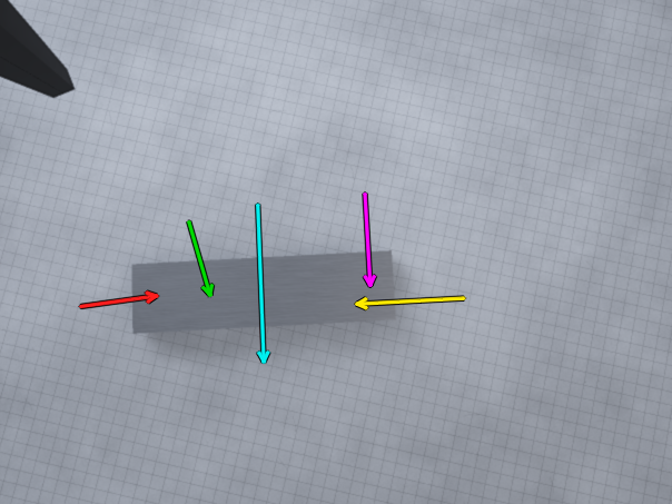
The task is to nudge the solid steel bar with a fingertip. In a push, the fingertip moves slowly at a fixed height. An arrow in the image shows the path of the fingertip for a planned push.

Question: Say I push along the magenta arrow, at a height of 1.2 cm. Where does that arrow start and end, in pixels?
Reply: From [365, 193] to [370, 285]

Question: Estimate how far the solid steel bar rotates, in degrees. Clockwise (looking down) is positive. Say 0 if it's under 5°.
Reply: 15
